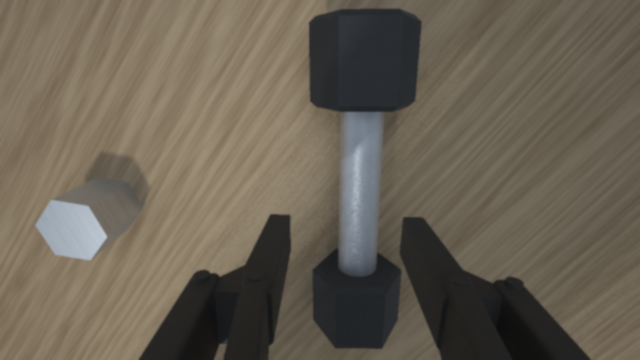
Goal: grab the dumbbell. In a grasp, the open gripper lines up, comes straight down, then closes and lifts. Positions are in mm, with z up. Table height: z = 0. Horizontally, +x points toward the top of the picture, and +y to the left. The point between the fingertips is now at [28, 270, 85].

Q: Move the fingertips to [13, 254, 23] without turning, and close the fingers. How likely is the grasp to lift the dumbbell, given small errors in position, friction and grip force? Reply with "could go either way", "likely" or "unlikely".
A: could go either way

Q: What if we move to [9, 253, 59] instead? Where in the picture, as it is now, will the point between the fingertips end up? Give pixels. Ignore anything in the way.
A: [374, 245]

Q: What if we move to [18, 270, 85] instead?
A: [345, 256]
